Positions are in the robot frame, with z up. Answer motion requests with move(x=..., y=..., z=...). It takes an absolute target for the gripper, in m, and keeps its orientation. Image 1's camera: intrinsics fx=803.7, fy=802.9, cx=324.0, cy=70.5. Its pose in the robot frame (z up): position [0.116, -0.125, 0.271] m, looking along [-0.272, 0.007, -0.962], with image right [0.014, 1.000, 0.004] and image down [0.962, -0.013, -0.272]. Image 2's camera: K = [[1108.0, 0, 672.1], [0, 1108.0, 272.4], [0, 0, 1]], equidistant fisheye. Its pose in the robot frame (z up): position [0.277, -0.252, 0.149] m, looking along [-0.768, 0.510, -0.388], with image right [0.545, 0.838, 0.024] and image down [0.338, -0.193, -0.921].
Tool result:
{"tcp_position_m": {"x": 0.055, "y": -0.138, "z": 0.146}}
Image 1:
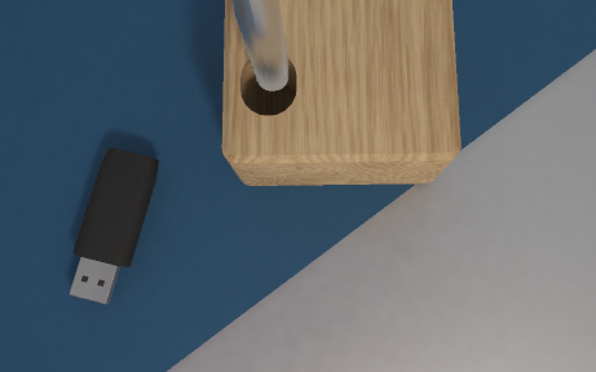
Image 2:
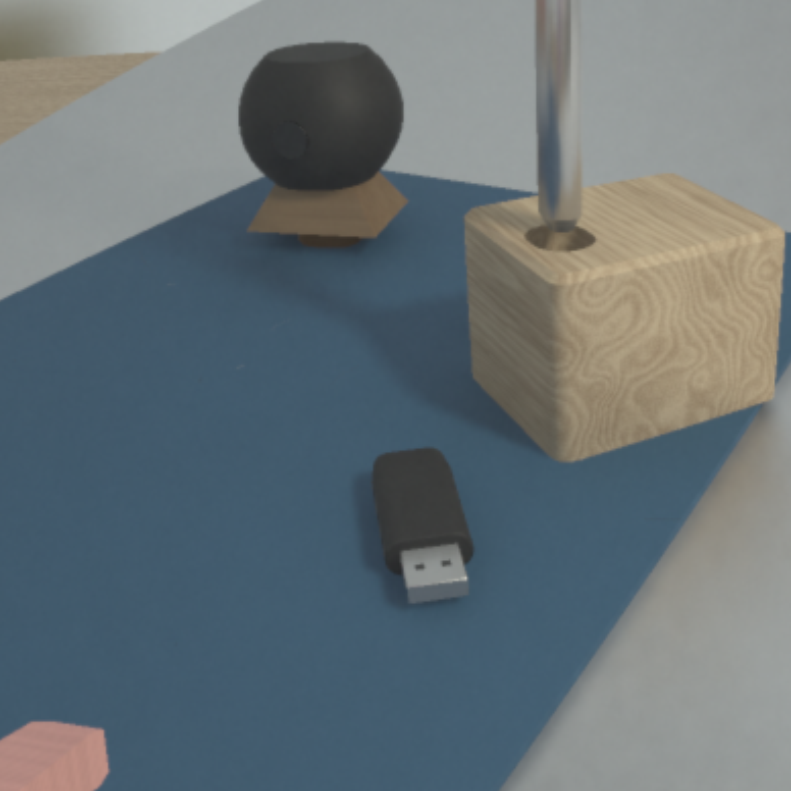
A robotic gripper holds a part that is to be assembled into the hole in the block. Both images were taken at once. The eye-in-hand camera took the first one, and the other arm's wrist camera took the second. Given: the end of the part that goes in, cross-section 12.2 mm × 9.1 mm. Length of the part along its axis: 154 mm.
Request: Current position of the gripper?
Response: {"x": 0.055, "y": -0.138, "z": 0.146}
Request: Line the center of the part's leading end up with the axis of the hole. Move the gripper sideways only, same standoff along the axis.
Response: move(x=0.057, y=-0.139, z=0.146)
